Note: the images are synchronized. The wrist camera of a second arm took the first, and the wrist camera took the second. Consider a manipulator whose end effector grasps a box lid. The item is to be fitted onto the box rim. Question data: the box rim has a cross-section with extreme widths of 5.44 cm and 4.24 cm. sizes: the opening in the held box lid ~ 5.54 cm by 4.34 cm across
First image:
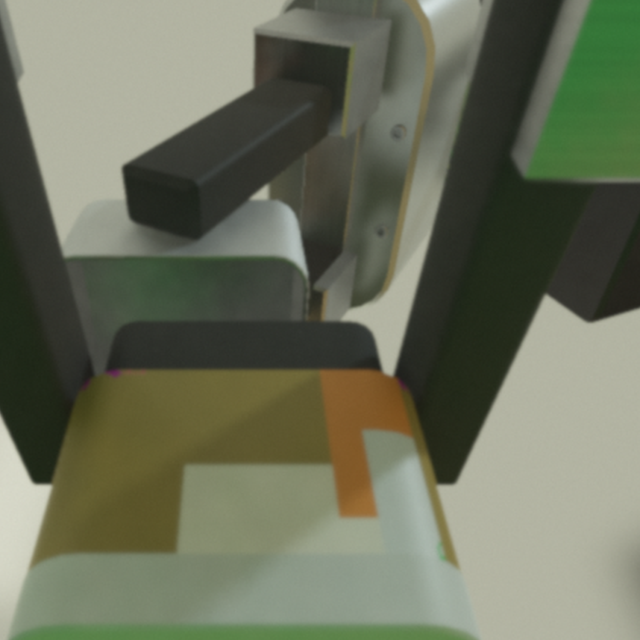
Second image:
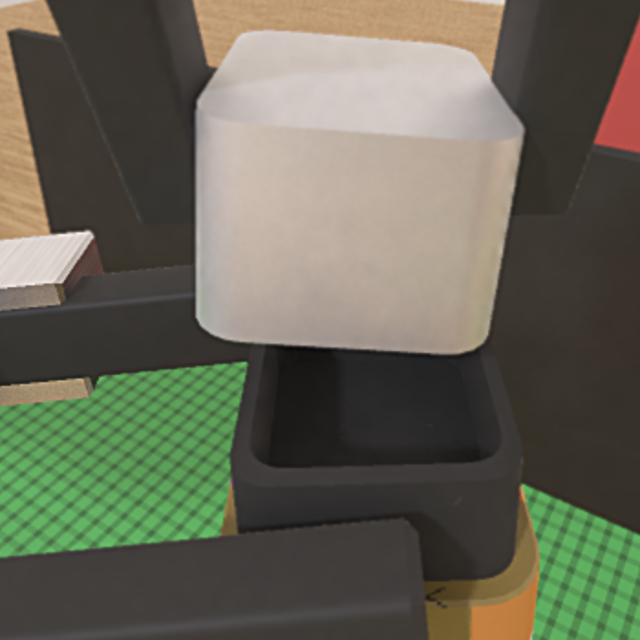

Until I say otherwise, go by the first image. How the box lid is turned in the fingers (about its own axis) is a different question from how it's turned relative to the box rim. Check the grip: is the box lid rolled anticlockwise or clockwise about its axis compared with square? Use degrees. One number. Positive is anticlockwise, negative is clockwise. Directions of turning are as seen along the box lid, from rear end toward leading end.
0.0
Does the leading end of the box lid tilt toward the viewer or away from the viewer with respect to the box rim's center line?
toward
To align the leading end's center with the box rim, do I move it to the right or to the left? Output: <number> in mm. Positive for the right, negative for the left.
14.9
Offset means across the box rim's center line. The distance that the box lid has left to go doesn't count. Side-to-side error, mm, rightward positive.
-14.9 mm
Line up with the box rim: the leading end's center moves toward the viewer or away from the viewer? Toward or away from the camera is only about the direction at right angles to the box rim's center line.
away
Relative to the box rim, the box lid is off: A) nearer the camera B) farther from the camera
A
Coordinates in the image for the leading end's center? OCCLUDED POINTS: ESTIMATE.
[181, 348]
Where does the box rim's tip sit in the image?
[244, 399]
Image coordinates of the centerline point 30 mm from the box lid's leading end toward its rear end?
[190, 289]
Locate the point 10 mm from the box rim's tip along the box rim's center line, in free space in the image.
[244, 370]
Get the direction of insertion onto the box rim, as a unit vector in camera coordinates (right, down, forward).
[0.00, 0.72, -0.70]
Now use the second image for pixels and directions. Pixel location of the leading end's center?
[344, 253]
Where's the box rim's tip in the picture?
[372, 360]
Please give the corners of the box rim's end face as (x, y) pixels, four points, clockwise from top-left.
[264, 280], [470, 275], [532, 479], [222, 488]
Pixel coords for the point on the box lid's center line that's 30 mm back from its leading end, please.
[357, 96]
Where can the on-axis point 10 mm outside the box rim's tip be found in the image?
[371, 310]
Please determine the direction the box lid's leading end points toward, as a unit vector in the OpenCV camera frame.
[-0.09, 0.92, 0.37]
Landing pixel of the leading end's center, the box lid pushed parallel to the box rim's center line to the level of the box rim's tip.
[345, 312]
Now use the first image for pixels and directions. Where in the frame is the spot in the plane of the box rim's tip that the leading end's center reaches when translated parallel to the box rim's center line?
[177, 383]
